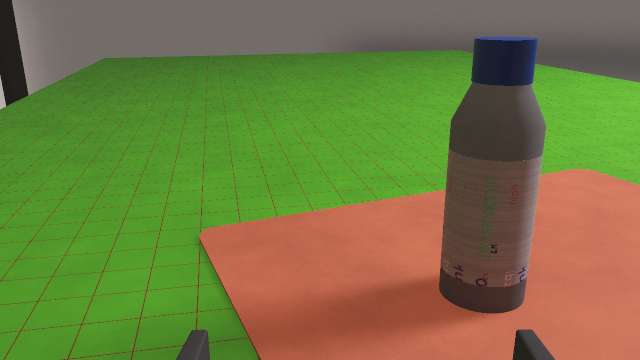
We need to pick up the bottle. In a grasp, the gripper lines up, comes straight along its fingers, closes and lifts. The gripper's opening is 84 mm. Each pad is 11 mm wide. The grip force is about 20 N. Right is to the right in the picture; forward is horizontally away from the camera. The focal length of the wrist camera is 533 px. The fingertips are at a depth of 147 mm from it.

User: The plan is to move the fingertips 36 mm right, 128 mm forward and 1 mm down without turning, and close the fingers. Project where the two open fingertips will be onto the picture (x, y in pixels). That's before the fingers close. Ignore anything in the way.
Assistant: (329, 194) and (496, 193)

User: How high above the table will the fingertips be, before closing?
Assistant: 57 mm

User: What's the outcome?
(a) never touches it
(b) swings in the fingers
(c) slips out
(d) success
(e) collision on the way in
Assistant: e

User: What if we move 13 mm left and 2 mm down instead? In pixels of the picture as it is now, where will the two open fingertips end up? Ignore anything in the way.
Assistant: (161, 354) and (465, 353)

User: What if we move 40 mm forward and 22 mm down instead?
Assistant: (235, 333) and (469, 332)

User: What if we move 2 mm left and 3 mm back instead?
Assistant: (200, 355) and (510, 355)

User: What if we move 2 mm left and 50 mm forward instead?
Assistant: (231, 263) and (461, 263)

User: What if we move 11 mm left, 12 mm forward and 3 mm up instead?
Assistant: (177, 315) and (462, 315)

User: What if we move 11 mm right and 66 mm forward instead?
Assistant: (269, 244) and (482, 244)

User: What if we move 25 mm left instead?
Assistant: (118, 347) and (422, 347)
